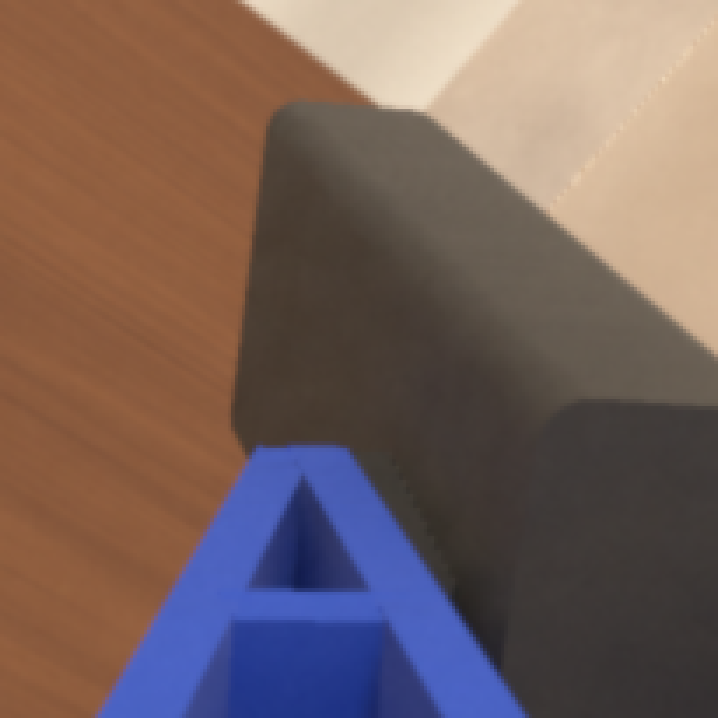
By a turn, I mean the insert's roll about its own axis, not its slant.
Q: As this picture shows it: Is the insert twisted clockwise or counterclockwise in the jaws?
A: Clockwise

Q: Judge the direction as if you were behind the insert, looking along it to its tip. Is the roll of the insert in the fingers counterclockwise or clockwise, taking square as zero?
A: Clockwise

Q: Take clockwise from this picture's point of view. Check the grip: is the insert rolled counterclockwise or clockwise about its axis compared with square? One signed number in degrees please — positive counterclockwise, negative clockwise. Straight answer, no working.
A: -4
